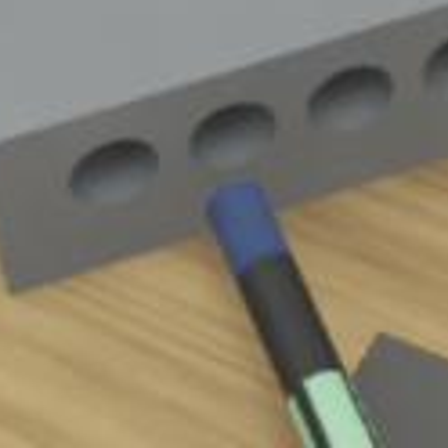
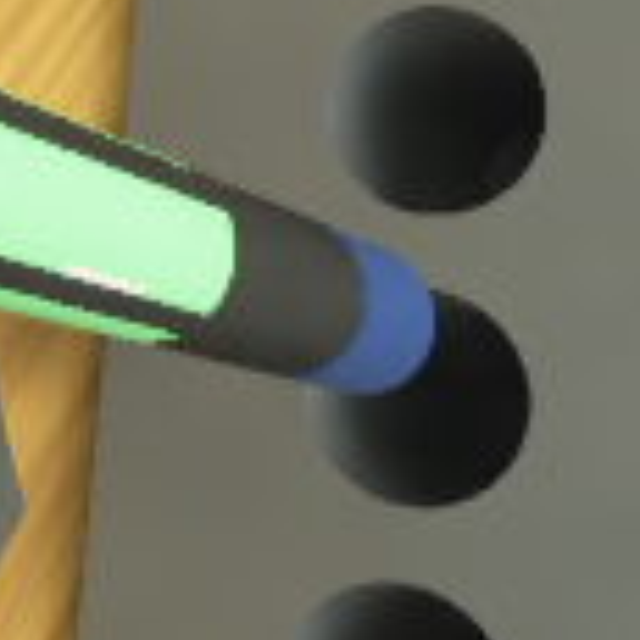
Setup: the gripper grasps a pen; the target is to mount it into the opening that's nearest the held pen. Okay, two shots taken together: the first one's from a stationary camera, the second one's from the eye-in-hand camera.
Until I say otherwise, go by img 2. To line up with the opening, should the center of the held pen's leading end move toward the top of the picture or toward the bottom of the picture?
down
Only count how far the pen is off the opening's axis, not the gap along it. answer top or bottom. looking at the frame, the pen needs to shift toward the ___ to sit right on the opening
bottom
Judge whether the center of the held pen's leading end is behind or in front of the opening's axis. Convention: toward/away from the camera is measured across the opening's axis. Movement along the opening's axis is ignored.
behind
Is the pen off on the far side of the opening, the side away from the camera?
Yes
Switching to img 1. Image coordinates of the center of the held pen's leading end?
(232, 197)
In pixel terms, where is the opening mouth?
(233, 135)
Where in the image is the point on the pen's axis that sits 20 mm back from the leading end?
(279, 302)
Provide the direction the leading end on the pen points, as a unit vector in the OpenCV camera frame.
[-0.34, -0.60, 0.73]
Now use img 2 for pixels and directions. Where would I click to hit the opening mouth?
(415, 396)
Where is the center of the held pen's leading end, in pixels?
(361, 319)
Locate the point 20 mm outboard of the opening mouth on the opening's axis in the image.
(319, 364)
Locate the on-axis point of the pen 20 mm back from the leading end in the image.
(253, 284)
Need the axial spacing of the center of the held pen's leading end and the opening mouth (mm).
10.4
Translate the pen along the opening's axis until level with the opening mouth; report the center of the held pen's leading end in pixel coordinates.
(408, 338)
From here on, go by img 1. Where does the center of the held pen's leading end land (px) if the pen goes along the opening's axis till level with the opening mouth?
(210, 145)
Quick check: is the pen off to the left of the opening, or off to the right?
It's off to the left.
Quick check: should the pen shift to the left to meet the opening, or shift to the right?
It should shift to the right.
